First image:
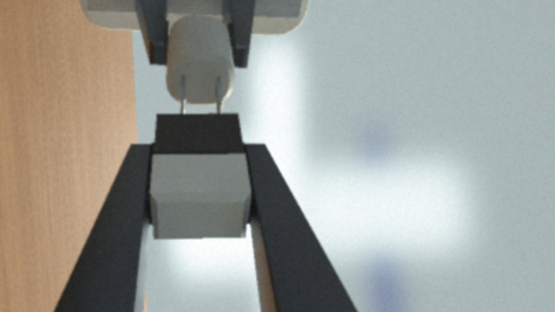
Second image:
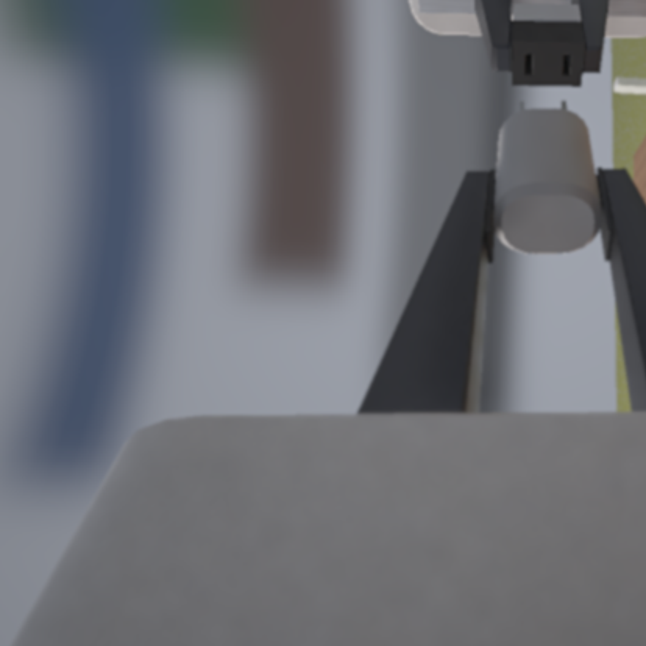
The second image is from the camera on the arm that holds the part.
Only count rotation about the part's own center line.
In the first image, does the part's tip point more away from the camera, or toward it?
toward
